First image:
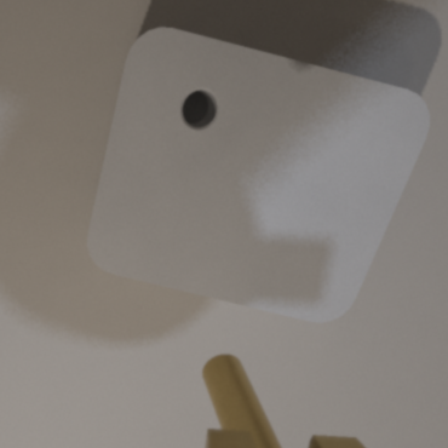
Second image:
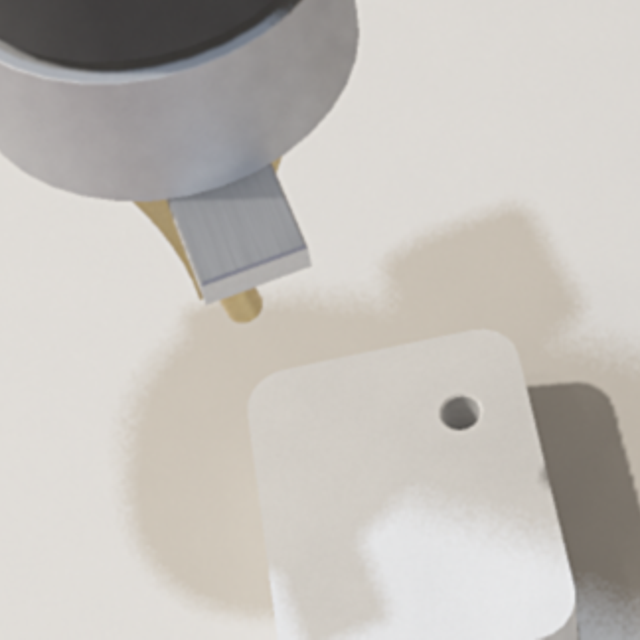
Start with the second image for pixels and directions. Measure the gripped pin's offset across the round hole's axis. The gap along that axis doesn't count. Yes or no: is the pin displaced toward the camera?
Yes
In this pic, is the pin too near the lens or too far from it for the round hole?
Too near
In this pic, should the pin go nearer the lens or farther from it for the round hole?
Farther
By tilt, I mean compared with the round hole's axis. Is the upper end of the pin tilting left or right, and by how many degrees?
Left, 7 degrees
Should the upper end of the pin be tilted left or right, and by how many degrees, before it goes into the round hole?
Right, 7 degrees
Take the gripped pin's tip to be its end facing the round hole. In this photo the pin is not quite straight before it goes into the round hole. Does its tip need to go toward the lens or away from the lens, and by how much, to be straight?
Toward the lens, 9°
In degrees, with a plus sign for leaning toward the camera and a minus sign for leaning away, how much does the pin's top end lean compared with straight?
+9°
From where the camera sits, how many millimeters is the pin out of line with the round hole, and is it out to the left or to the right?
41.4 mm, to the left
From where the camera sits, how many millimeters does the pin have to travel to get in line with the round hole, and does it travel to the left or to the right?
41.4 mm, to the right
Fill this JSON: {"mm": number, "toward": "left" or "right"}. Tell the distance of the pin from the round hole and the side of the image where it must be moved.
{"mm": 41.4, "toward": "right"}
